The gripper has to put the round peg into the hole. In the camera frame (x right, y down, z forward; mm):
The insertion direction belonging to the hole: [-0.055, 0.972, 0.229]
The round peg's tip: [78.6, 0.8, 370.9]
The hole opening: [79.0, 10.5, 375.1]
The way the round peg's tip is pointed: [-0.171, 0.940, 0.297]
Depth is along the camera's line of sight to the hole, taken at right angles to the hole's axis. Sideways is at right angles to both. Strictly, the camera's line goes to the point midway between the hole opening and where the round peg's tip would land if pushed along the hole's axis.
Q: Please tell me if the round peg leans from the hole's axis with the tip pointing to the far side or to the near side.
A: far side
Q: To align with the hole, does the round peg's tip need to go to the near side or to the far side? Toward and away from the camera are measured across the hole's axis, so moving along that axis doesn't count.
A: far side
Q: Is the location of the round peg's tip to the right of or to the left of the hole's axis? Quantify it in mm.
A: left, 0.5 mm
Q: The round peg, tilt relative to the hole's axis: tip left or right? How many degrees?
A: left, 7°
